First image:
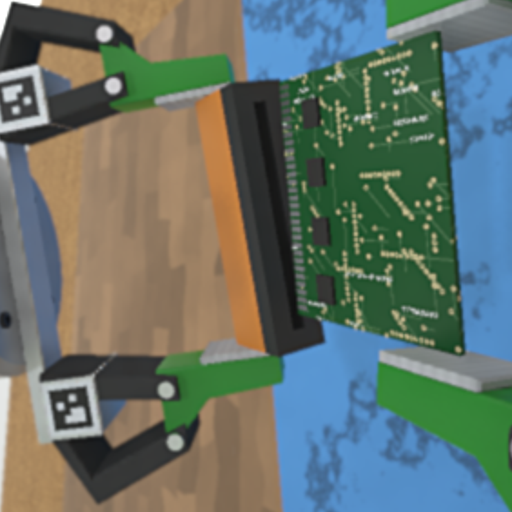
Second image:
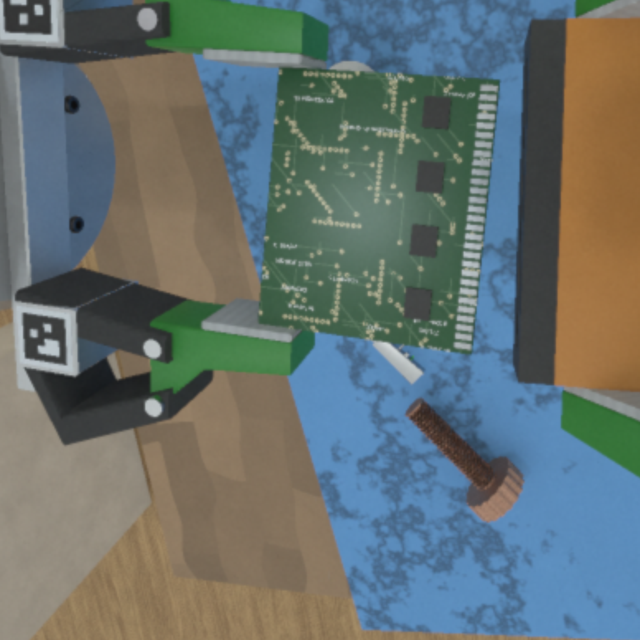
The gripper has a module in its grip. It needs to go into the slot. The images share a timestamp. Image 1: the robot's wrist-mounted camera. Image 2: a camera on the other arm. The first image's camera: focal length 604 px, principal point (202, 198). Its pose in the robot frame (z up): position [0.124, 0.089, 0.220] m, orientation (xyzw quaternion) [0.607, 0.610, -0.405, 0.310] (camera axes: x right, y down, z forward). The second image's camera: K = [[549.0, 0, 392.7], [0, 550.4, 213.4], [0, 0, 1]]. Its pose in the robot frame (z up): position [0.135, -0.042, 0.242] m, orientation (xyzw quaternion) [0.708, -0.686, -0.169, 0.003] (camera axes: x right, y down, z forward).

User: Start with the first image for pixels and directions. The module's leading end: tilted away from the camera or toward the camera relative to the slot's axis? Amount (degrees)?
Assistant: 2.4° toward
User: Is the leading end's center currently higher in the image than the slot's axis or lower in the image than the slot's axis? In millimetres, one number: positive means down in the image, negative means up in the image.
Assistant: -4.0
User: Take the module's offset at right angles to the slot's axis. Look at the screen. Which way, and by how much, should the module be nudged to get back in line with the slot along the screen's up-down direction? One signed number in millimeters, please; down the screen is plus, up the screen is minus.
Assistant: +4.0 mm
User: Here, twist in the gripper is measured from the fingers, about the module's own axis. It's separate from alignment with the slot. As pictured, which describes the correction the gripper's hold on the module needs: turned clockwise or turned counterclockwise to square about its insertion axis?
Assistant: It needs to be turned clockwise.
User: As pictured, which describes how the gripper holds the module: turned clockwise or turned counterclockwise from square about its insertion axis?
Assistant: It's held turned counterclockwise from square.
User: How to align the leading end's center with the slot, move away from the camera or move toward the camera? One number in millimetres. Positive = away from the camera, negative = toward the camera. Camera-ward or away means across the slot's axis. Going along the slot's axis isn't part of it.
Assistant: +0.4
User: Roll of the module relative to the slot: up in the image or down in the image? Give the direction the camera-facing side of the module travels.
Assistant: up
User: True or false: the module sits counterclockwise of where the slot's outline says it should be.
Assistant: False.
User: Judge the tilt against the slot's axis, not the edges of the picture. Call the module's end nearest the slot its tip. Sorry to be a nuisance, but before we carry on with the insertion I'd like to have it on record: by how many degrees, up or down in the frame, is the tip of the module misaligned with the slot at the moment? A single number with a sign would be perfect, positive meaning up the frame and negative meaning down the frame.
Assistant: +3.7°
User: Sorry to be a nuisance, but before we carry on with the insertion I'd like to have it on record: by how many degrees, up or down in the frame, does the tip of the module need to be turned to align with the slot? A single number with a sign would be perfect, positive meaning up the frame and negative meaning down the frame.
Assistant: -3.7°
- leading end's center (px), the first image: (291, 198)
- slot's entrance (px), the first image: (279, 215)
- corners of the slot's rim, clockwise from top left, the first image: (253, 102), (265, 100), (304, 327), (293, 330)
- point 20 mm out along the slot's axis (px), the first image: (323, 211)
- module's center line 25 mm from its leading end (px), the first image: (357, 196)
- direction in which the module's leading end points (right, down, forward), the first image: [-0.45, 0.01, 0.89]
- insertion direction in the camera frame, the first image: [-0.41, 0.07, 0.91]
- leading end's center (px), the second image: (486, 218)
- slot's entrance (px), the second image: (521, 201)
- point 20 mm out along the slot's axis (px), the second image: (428, 198)
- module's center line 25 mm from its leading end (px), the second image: (374, 207)
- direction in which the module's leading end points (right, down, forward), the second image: [0.98, 0.10, -0.18]
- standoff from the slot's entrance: 7.4 mm
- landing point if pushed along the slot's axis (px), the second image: (520, 220)
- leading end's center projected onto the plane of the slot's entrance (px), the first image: (276, 200)
